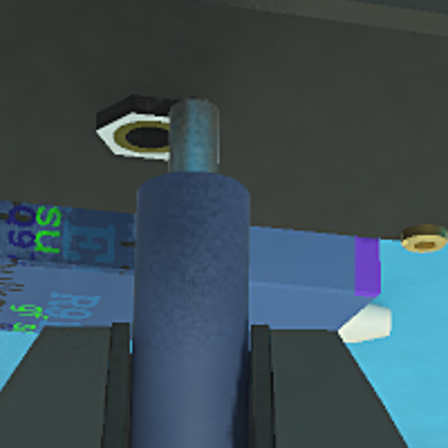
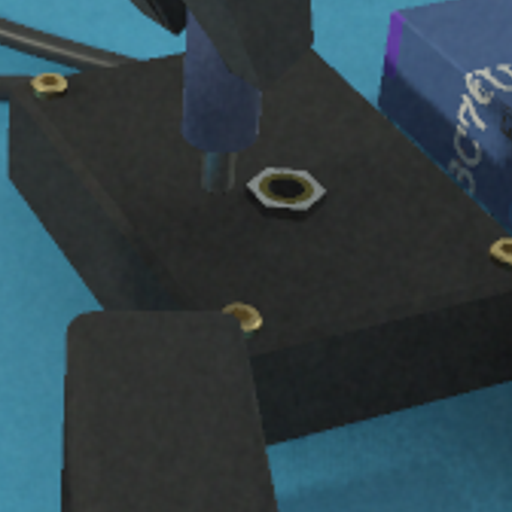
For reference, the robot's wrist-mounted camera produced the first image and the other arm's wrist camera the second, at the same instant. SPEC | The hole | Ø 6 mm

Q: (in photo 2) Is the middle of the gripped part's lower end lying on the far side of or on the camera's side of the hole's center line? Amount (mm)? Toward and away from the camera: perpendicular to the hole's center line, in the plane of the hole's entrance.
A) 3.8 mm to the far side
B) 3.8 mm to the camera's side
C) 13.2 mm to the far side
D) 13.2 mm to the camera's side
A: B

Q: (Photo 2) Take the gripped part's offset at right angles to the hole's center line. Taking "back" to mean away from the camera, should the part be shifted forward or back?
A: back

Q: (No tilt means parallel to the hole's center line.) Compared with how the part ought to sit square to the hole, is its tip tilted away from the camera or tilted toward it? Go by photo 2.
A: Away from the camera

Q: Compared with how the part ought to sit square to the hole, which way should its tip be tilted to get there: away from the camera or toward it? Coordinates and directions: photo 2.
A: Toward it

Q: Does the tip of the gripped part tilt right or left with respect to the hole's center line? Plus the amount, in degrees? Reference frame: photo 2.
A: right, 2 degrees

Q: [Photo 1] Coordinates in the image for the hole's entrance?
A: x=150, y=137

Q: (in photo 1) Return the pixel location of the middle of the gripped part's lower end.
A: x=194, y=105

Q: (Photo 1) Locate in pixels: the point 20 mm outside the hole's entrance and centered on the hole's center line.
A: x=146, y=298

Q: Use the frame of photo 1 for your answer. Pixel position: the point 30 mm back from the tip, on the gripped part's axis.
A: x=190, y=363

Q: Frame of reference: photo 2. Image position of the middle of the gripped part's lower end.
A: x=216, y=187

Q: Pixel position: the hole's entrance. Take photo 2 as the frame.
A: x=286, y=188

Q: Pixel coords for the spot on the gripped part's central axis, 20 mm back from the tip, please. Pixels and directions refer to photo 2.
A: x=222, y=84

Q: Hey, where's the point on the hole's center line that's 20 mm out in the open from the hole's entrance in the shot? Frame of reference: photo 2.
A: x=298, y=83

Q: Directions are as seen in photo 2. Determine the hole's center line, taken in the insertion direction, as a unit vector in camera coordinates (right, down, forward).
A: [-0.01, 0.84, 0.54]

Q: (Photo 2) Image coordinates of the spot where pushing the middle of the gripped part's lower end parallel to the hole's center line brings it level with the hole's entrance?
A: x=215, y=193

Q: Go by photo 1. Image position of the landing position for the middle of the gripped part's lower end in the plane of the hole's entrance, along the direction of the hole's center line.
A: x=194, y=95

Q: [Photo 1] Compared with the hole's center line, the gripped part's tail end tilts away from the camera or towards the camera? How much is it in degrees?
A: towards, 2 degrees

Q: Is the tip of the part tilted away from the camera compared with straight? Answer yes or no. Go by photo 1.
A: yes

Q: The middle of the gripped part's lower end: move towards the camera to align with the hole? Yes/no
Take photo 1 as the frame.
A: no

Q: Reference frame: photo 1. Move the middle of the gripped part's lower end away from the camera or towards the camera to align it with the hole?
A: away
